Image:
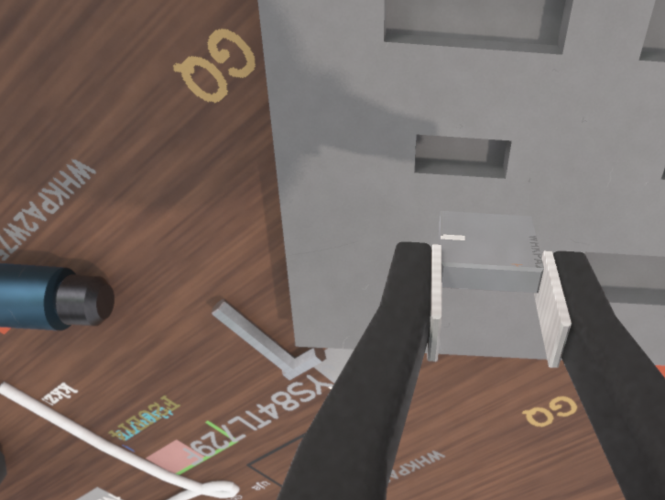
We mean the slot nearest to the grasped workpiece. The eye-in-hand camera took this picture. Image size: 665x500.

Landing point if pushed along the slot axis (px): (476, 164)
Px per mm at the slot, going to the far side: 3.3
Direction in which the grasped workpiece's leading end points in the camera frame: [0.00, -0.61, 0.79]
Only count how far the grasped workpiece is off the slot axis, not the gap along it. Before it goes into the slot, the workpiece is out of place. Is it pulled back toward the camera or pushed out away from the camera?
Pushed out
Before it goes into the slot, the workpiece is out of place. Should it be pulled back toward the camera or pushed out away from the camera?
Pulled back
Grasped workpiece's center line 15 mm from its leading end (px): (488, 260)
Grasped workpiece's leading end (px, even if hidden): (484, 224)
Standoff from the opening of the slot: 31.8 mm
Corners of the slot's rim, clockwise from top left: (416, 134), (511, 140), (505, 178), (414, 172)
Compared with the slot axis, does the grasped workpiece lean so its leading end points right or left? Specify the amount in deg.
0 deg
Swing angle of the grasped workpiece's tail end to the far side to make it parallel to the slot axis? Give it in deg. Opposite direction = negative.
0
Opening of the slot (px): (462, 157)
